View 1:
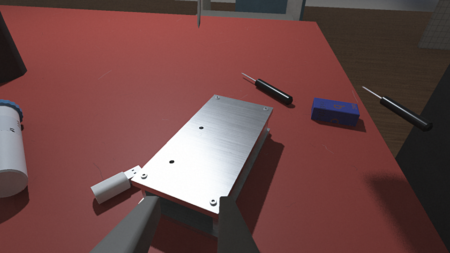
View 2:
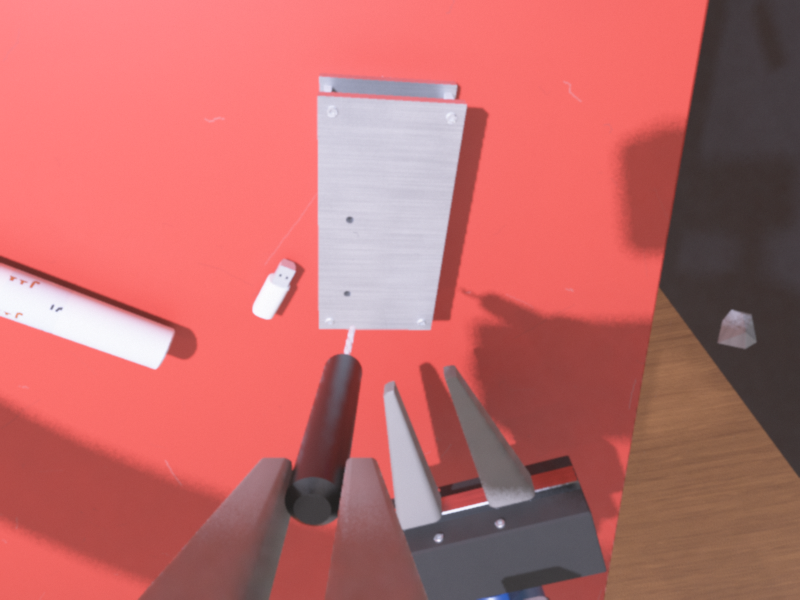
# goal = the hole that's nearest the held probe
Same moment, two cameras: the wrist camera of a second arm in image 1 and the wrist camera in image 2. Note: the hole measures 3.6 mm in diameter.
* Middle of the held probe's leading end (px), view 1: (198, 28)
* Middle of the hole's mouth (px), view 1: (201, 127)
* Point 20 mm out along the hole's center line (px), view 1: (200, 105)
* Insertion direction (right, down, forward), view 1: [-0.02, 0.81, 0.59]
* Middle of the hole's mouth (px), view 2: (349, 219)
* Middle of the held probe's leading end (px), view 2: (353, 325)
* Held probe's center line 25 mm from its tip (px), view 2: (346, 356)
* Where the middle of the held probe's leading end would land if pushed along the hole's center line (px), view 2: (350, 213)
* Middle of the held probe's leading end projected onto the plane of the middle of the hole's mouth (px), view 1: (203, 125)
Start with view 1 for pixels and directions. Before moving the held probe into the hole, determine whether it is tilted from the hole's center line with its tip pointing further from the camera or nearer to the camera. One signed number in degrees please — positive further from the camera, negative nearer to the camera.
-21
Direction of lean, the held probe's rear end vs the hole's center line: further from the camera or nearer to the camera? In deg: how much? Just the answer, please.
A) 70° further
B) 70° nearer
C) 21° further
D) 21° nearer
C
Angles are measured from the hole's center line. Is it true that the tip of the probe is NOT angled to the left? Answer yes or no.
no
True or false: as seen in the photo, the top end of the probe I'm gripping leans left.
False
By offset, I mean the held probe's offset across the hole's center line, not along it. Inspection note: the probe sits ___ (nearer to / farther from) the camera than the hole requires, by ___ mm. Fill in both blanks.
Farther from, 3 mm
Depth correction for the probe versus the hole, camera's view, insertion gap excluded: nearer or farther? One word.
nearer
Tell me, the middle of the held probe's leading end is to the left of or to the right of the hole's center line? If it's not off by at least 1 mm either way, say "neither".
Right
